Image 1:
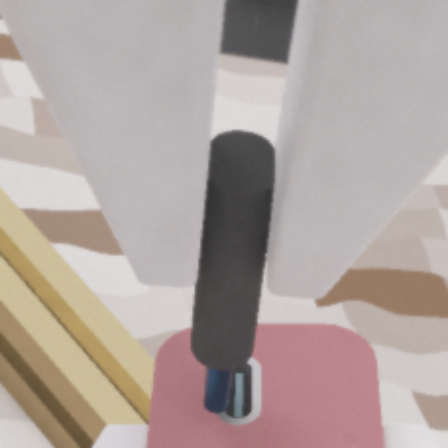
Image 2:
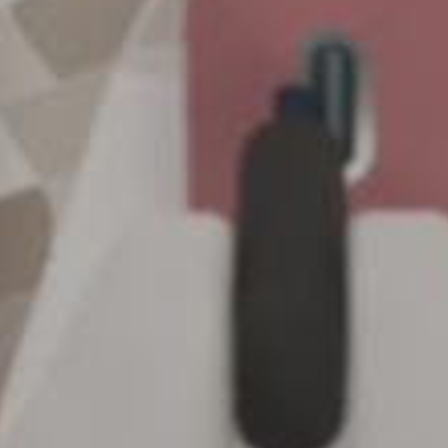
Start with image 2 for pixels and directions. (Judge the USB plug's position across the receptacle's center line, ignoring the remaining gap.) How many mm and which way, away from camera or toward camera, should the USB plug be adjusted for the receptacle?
2 mm toward the camera.
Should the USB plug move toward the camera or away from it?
toward
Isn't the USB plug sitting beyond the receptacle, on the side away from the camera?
Yes
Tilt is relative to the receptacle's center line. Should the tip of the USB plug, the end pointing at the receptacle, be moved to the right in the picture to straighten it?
Yes
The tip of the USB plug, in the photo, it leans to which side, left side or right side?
left
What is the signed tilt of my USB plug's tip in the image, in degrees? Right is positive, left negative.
-6°
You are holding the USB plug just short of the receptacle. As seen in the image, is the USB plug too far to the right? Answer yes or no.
No
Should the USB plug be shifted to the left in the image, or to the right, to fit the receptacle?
It should be shifted to the right.
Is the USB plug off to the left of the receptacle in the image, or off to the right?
It's off to the left.
